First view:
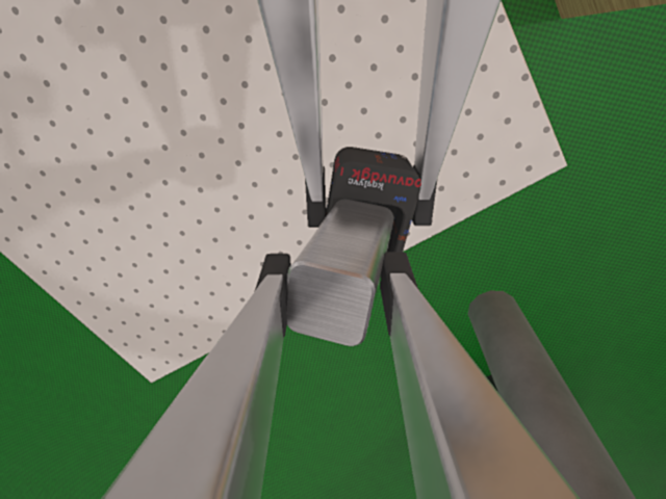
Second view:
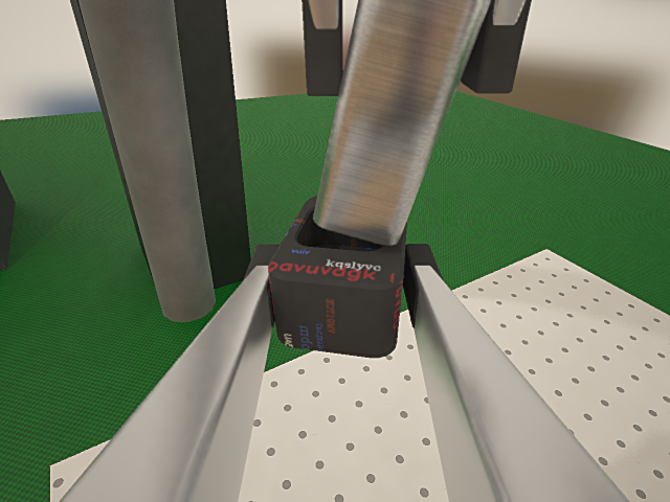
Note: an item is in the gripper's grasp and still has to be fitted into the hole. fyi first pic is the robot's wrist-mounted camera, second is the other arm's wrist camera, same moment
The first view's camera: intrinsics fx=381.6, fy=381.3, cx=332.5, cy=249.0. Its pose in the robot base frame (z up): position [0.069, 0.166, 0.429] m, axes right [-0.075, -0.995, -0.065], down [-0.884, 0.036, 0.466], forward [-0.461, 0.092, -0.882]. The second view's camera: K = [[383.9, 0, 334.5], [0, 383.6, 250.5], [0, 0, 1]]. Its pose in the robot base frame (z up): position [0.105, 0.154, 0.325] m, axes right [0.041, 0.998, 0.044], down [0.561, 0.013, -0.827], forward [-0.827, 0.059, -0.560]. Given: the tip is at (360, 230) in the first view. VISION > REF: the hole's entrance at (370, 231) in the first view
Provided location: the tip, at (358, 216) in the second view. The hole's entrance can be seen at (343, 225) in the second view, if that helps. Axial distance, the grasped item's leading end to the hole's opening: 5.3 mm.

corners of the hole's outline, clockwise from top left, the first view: (346, 199), (406, 208), (392, 260), (336, 252)
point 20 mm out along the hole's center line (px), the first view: (374, 250)
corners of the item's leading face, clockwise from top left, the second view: (327, 189), (398, 208), (395, 248), (312, 226)
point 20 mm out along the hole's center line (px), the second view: (343, 172)
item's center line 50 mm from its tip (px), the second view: (405, 57)
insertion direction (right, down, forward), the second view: [0.02, 0.84, 0.54]
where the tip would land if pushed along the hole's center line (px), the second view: (358, 230)
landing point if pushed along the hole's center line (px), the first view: (359, 225)
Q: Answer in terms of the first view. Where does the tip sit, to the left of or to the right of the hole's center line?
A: left
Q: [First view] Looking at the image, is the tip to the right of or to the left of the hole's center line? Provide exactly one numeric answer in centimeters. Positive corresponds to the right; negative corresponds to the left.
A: -0.46
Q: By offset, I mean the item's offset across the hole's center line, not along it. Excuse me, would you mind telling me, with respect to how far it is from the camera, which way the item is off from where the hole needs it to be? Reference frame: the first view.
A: Too near the camera
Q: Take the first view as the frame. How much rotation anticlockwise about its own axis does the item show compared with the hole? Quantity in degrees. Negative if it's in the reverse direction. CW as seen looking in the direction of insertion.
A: +2
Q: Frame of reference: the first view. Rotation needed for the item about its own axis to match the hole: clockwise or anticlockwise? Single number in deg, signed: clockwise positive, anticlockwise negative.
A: +2
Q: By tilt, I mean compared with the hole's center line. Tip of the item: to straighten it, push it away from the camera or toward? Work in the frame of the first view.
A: Toward
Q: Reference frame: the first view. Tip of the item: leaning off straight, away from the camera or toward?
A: Away
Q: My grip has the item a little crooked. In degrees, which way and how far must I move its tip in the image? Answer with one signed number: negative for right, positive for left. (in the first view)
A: 12°
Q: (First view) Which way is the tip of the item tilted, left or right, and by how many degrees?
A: Right, 12 degrees
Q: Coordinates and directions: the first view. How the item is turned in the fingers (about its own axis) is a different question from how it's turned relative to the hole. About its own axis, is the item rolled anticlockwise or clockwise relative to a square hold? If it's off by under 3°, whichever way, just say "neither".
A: clockwise
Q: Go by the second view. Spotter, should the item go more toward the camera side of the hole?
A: No
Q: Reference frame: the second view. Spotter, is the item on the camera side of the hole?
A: Yes
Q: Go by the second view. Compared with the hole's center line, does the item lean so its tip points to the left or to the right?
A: left
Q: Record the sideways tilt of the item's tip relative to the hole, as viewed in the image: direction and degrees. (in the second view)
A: Left, 13°
